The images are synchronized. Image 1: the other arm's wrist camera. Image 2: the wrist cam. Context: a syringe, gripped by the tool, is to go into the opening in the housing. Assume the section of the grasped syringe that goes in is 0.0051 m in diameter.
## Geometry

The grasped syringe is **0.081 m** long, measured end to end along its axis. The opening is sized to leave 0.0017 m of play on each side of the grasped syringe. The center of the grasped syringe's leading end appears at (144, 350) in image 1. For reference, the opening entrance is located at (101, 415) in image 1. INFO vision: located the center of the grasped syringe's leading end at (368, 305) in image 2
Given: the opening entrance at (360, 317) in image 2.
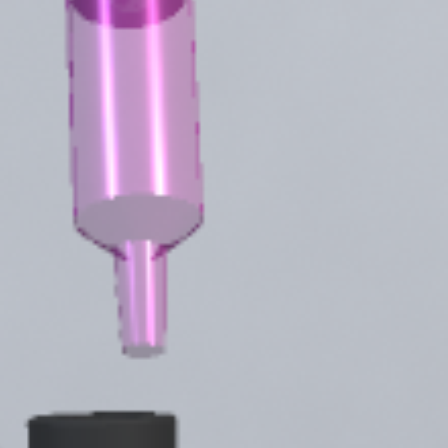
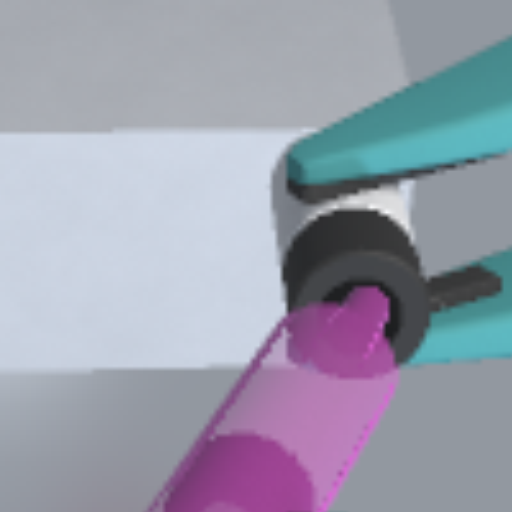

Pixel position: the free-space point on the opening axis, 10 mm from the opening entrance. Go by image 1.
(99, 307)
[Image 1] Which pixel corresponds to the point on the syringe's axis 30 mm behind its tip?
(131, 54)
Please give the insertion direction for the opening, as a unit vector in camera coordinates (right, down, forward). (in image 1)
[0.02, 0.99, 0.16]
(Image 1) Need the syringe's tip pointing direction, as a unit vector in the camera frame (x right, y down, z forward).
[0.04, 0.98, -0.20]
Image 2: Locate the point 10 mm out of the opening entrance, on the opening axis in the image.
(369, 364)
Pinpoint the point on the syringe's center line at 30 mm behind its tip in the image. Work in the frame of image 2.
(272, 458)
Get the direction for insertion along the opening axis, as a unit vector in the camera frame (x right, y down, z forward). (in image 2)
[-0.03, -0.55, 0.84]
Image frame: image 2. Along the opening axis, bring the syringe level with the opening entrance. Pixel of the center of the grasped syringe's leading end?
(363, 279)
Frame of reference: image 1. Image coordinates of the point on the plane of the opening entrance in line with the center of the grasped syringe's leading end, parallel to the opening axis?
(145, 415)
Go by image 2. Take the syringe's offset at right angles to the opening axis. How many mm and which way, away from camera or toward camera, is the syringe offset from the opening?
3.9 mm toward the camera.
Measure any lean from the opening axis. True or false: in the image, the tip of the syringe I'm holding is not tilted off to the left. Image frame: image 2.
True
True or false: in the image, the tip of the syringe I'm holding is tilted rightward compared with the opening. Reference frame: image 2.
True
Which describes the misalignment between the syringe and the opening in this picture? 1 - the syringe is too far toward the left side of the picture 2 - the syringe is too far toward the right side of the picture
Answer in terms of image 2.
2
